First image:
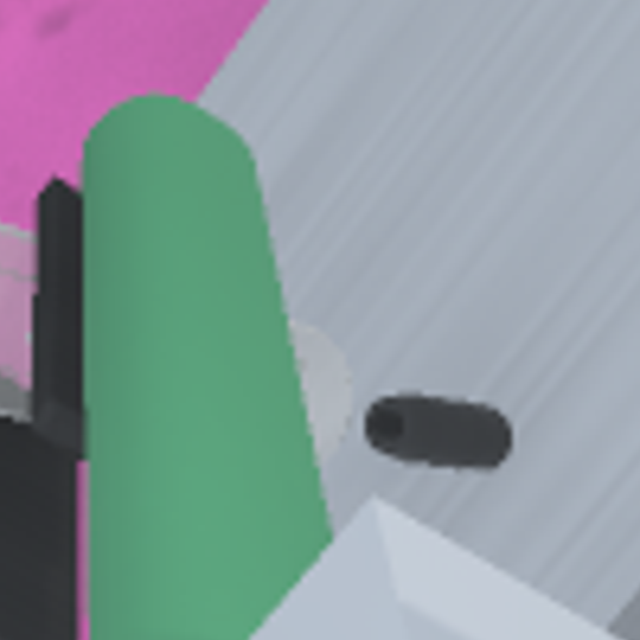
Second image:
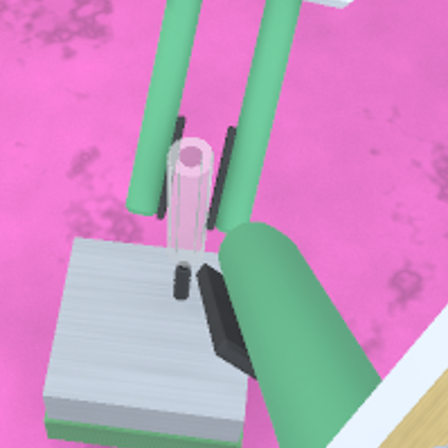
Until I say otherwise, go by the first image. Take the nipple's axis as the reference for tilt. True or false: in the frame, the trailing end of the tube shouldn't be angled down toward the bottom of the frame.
False
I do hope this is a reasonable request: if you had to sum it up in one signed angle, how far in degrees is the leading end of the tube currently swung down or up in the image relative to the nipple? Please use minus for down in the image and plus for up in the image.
-5°
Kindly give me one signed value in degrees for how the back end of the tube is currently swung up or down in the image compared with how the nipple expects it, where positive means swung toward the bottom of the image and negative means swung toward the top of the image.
-5°
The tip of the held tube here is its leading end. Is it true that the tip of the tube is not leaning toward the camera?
No
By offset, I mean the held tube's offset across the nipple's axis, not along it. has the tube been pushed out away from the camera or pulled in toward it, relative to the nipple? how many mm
pushed out away from the camera, 1.5 mm
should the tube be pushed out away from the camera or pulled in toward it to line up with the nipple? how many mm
pulled in toward the camera, 1.5 mm
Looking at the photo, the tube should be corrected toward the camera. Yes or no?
Yes
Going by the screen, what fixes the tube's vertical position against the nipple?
Bring it lower
